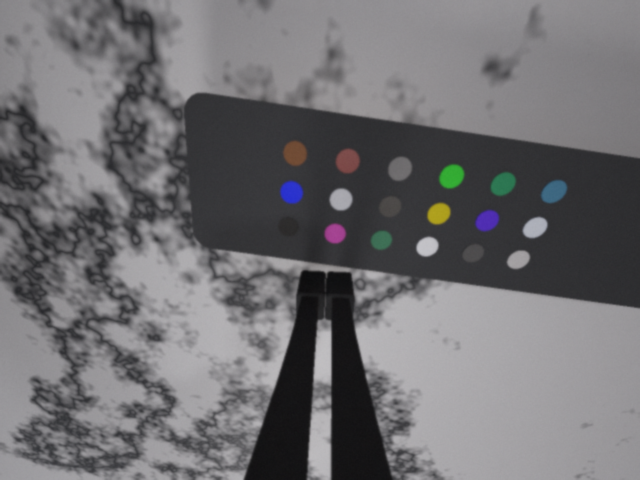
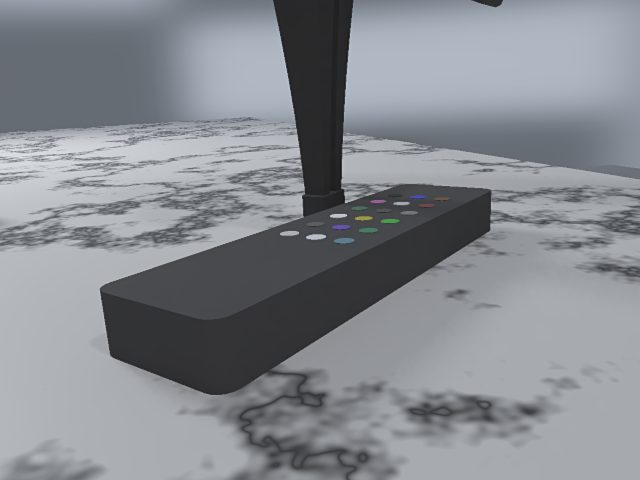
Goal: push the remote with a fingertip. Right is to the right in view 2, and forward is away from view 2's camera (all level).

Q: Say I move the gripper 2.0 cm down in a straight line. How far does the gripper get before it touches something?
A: About 0.7 cm
